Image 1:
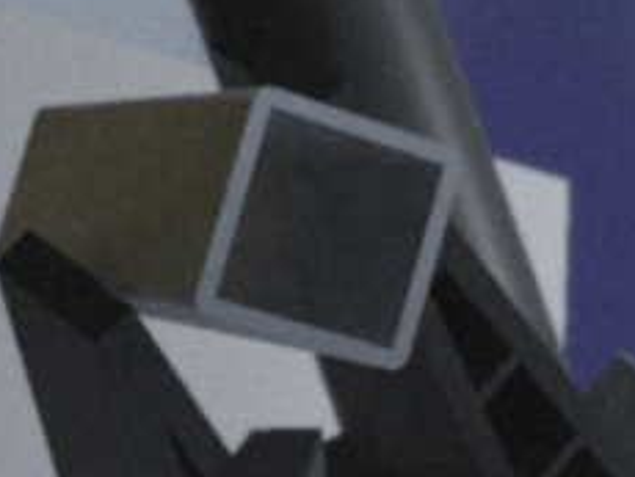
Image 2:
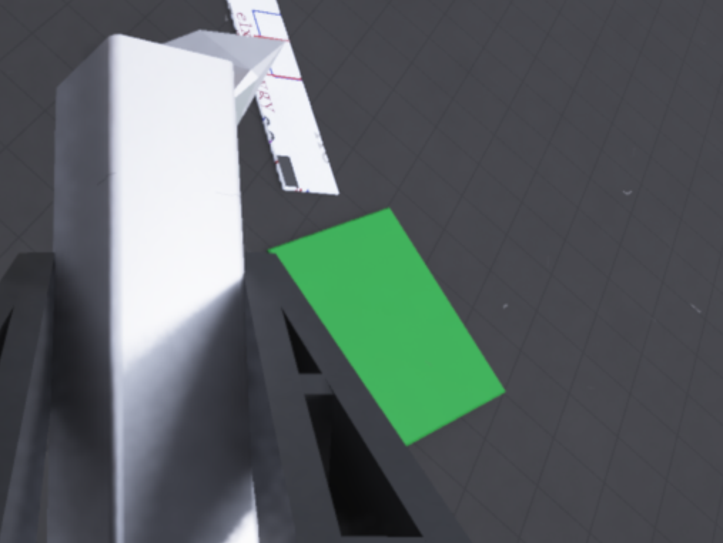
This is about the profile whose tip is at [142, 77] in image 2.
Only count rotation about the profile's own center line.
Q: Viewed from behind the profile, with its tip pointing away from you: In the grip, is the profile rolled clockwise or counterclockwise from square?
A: clockwise
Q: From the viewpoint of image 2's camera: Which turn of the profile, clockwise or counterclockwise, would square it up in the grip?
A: counterclockwise
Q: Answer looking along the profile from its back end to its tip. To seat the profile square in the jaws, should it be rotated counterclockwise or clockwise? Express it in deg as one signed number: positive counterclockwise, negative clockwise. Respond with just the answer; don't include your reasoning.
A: +28
